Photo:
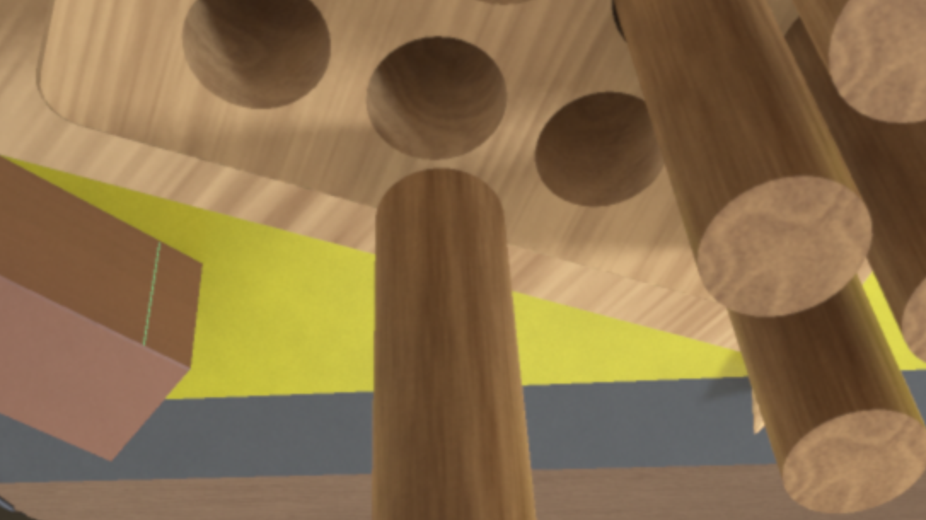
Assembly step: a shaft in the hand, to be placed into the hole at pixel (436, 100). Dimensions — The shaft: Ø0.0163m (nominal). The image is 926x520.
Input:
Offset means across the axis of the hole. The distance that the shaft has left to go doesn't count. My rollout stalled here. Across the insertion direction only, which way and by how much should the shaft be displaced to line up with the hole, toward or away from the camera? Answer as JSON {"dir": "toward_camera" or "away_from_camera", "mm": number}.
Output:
{"dir": "toward_camera", "mm": 11.4}
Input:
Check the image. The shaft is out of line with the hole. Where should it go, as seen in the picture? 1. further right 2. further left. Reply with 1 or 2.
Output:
1
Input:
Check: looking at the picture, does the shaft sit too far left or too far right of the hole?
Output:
Too far left
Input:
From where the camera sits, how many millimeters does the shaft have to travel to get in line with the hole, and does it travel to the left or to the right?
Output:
1.1 mm, to the right
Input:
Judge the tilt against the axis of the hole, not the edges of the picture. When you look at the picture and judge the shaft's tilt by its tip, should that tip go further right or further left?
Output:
The tip should go further left.
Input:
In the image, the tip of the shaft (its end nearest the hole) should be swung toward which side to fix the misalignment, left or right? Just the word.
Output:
left
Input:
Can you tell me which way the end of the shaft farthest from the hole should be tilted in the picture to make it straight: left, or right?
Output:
Right
